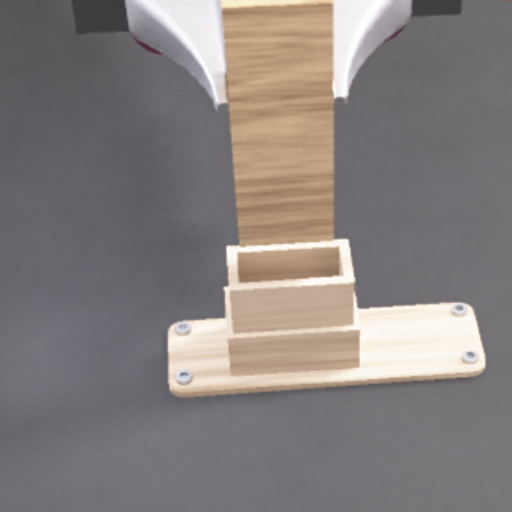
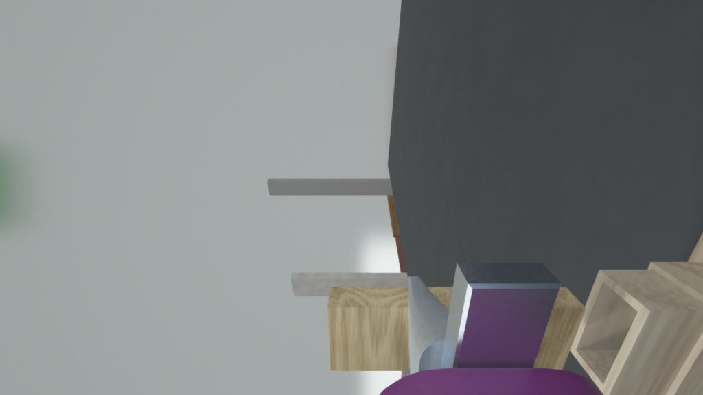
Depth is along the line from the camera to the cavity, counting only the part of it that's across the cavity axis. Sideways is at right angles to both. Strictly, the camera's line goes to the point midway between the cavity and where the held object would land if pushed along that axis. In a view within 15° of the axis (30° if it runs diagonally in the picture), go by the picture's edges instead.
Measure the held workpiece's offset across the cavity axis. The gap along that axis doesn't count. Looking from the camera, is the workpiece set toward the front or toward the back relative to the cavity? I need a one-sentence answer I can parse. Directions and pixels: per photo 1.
It is set toward the front.
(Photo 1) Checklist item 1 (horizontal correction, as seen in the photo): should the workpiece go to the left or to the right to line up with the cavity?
Right
